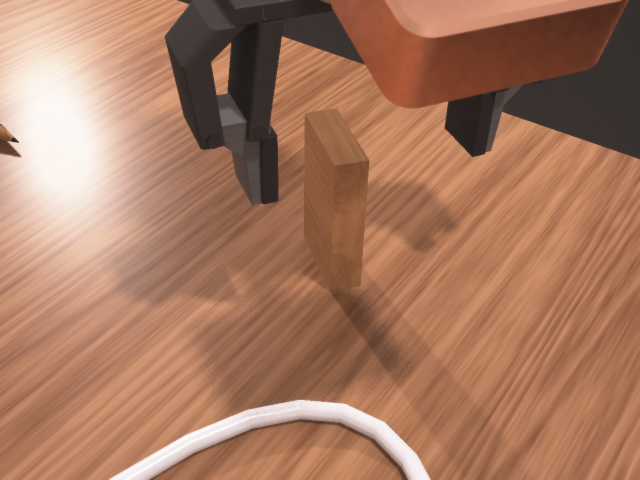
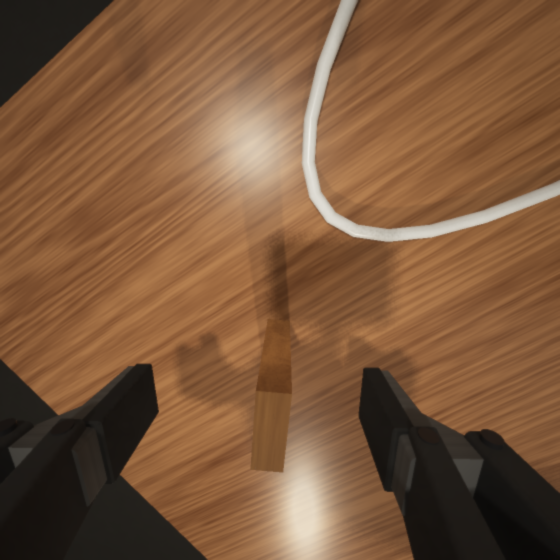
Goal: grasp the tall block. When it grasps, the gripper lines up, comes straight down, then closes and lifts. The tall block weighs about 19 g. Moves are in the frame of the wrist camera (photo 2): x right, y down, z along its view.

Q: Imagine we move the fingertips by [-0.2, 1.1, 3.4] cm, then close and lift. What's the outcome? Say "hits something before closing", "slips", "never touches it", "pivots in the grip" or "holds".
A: holds

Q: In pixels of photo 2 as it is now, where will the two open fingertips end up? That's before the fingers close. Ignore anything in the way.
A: [183, 382] and [334, 385]
